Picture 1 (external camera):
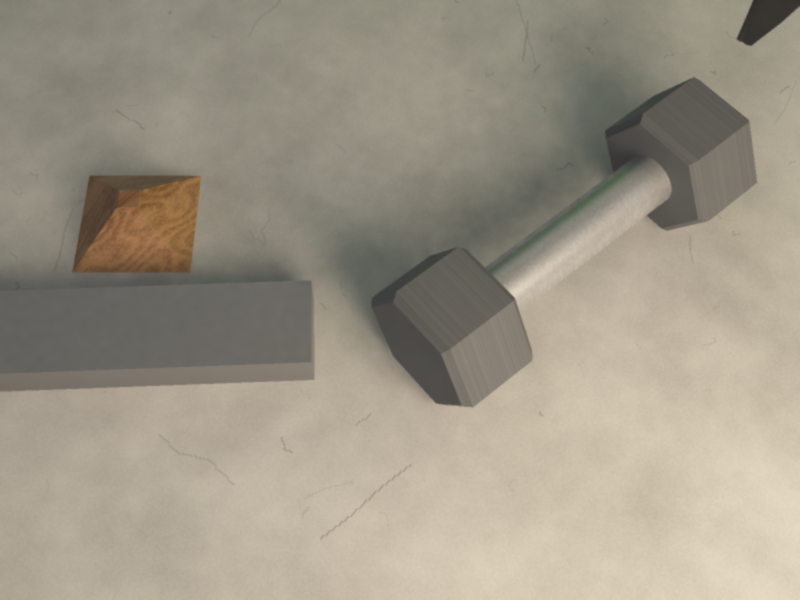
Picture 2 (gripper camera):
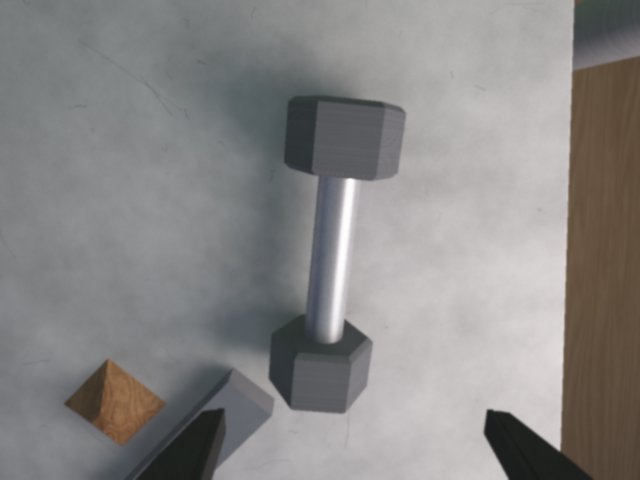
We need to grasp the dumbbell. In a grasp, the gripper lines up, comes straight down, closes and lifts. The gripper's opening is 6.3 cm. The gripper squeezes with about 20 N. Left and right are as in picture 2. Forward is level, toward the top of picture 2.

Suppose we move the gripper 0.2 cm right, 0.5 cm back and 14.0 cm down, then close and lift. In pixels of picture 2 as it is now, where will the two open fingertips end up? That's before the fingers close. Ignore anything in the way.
(281, 259) and (390, 260)

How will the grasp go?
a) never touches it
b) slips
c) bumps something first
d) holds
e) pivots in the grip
b

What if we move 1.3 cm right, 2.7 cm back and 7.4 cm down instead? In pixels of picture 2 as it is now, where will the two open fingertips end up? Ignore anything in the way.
(295, 356) and (440, 357)

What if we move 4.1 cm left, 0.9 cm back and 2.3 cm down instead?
(108, 393) and (317, 394)
